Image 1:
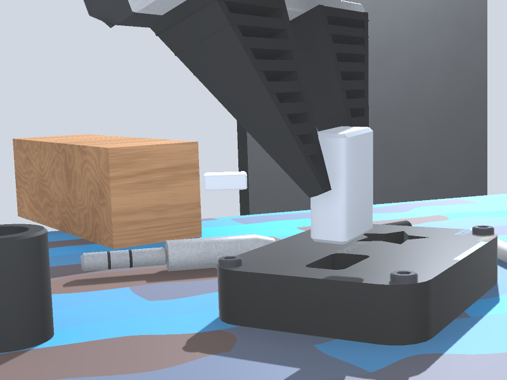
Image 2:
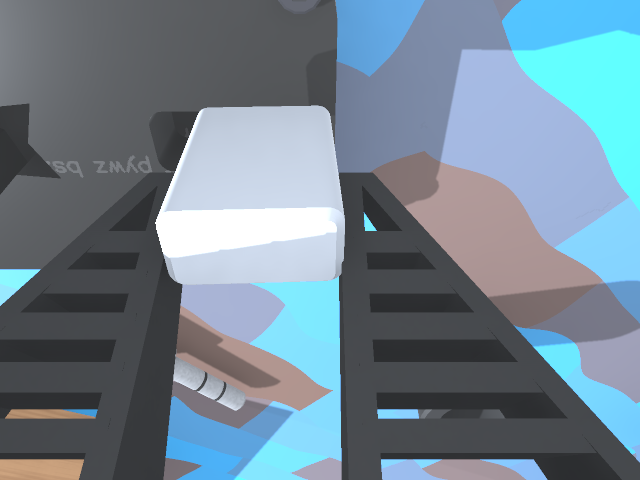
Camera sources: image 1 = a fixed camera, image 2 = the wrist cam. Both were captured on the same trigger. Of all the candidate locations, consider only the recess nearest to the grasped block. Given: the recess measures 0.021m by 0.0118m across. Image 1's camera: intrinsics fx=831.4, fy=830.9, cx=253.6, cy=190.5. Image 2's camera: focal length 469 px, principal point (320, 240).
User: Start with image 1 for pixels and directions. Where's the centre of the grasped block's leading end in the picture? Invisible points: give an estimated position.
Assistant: (342, 235)

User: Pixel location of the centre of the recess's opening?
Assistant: (338, 261)

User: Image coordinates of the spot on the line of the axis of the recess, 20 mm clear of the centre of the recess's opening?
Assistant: (336, 189)

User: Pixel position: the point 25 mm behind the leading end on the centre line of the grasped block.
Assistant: (342, 140)

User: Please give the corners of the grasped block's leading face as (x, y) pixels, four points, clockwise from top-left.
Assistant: (313, 241), (341, 227), (370, 230), (343, 244)

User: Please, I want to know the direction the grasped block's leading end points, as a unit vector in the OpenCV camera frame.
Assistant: [0.02, 0.98, 0.17]

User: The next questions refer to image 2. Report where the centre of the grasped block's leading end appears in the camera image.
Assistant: (266, 136)

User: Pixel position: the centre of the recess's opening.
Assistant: (213, 143)

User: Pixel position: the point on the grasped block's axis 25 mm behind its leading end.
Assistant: (255, 237)

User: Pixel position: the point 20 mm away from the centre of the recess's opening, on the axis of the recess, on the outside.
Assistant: (189, 212)

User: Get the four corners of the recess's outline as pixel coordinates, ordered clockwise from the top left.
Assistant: (145, 111), (270, 111), (275, 171), (161, 171)

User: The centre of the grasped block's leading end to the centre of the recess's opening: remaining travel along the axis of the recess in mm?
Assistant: 9.3 mm

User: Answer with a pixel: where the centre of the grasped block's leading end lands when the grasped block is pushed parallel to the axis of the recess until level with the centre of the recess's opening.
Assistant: (270, 109)

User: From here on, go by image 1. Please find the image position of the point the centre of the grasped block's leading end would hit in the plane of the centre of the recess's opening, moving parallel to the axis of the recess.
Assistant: (343, 270)

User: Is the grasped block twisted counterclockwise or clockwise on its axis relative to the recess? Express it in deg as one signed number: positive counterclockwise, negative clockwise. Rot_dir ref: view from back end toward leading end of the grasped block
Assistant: 0

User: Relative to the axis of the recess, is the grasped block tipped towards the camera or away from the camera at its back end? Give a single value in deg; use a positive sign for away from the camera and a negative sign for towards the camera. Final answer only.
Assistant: -3

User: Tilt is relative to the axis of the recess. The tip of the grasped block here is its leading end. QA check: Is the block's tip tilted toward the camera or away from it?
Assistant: The tip is tilted 3° away from the camera.

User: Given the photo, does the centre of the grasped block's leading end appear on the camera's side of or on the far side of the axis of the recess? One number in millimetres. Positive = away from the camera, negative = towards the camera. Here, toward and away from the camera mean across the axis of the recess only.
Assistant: -12.2

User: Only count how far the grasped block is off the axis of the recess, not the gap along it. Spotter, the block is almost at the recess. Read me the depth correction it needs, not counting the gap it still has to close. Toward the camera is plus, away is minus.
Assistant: -12.2 mm

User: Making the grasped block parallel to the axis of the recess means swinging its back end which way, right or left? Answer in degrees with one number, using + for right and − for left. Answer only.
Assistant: -1
